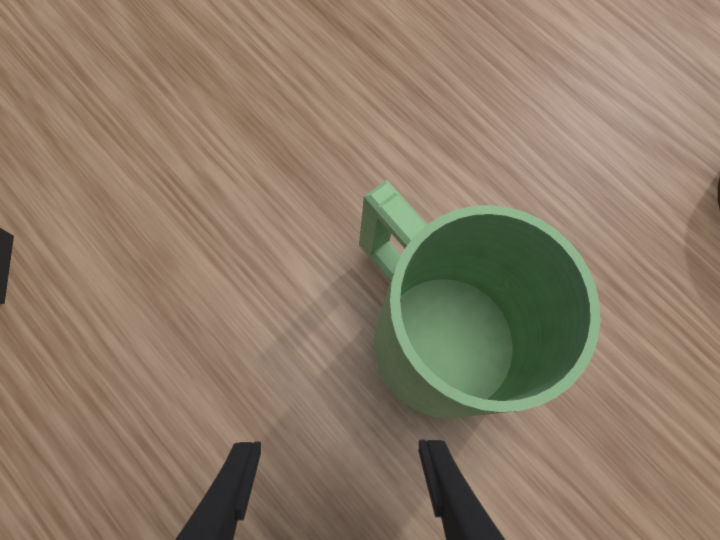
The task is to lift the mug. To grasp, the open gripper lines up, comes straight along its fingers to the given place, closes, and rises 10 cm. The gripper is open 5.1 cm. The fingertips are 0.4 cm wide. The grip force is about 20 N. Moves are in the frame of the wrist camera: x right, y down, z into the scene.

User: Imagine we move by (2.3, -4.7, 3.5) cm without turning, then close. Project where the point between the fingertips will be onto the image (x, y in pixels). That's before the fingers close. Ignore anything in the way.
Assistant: (403, 296)

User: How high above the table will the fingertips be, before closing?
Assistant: 7.1 cm

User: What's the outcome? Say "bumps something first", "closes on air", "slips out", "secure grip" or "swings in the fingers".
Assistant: secure grip

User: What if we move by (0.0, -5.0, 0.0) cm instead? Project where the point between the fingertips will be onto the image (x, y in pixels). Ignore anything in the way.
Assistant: (340, 293)

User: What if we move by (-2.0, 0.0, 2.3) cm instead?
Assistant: (287, 425)
